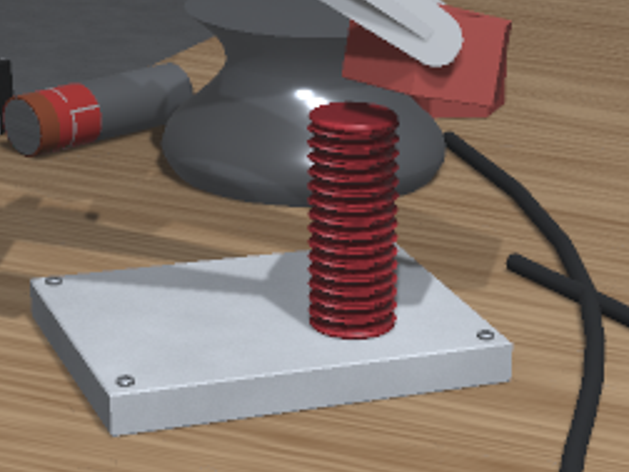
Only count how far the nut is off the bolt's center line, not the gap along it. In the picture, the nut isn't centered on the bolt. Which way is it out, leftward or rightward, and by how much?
Rightward, 17.3 mm
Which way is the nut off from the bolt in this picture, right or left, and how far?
Right, 17.3 mm
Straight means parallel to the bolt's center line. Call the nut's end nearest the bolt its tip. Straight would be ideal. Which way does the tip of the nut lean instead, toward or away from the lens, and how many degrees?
Toward the lens, 9°
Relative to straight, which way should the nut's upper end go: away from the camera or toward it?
Its upper end should go toward the camera.
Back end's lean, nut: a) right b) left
a
